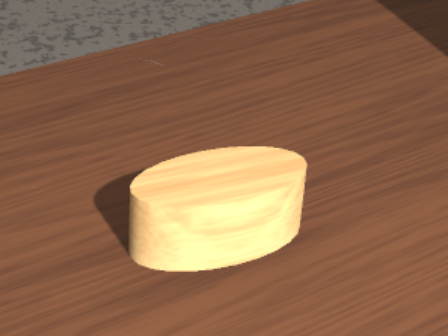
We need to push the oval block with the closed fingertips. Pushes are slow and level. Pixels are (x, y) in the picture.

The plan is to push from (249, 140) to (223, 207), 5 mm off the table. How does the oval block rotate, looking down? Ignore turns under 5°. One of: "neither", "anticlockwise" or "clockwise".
neither
